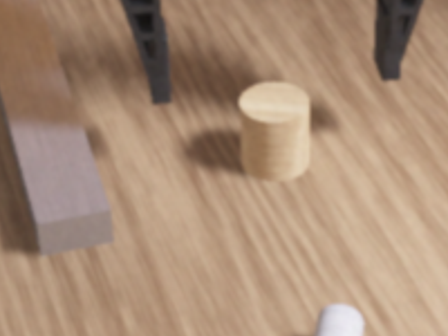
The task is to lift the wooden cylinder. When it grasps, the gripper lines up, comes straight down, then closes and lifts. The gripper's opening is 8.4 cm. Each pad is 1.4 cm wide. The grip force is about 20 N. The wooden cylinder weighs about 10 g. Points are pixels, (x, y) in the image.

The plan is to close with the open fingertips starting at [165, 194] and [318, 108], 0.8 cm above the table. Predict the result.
It's held firmly, and lifts cleanly.
